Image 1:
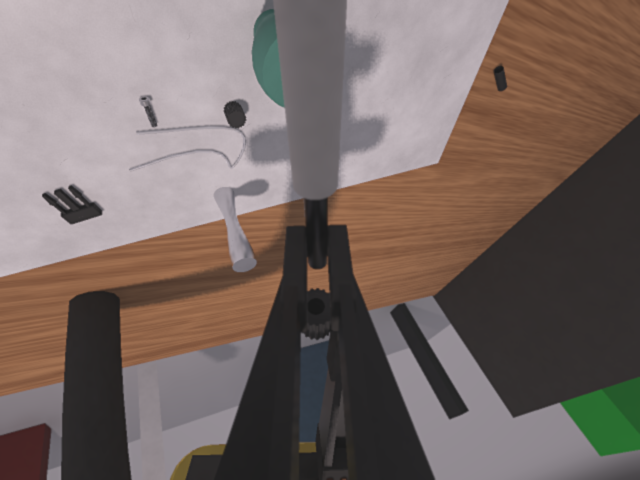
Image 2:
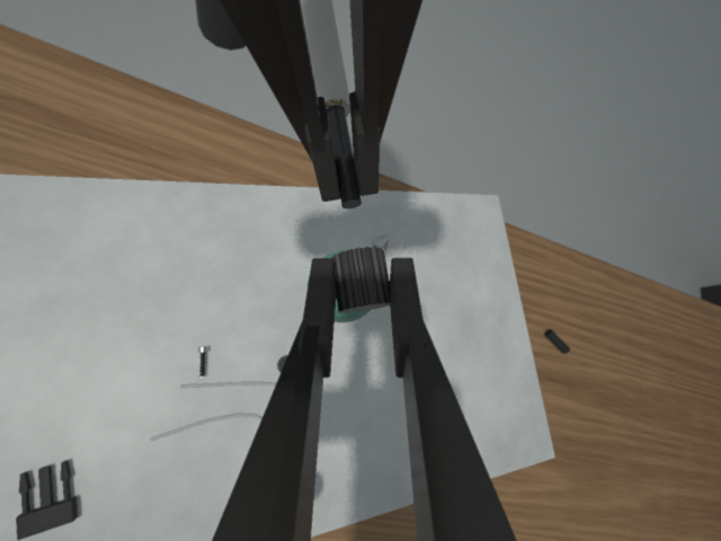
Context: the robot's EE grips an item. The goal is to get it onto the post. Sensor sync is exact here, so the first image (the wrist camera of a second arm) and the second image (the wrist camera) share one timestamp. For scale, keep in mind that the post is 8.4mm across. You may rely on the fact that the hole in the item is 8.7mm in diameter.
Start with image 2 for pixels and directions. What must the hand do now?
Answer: Move the item 1.1 mm right and 9.7 mm away from the camera. Then slide it straight on.
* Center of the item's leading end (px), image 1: (315, 306)
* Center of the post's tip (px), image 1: (317, 261)
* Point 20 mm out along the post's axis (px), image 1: (318, 284)
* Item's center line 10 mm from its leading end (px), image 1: (316, 314)
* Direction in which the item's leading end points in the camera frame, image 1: [0.00, -0.59, -0.80]
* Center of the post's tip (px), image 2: (351, 204)
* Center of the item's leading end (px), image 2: (357, 255)
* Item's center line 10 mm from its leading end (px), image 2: (361, 281)
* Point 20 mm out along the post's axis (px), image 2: (359, 250)
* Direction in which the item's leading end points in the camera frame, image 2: [-0.16, -0.97, 0.20]
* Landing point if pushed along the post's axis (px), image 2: (347, 194)
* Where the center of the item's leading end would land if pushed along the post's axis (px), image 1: (314, 280)
